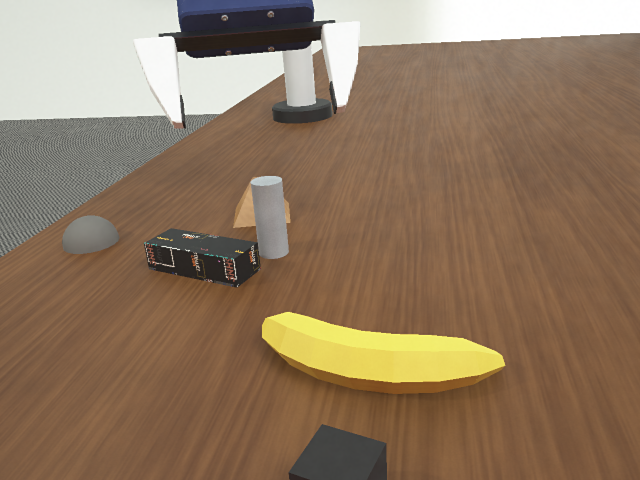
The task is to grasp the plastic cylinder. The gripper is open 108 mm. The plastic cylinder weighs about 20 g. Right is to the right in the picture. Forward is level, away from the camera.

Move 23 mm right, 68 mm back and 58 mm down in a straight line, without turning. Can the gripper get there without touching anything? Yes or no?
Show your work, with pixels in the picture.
Path of the gripper's tip: (261, 117) to (296, 225)
Height above the table: 96 mm to 39 mm
Nothing is in the way.
Answer: Yes
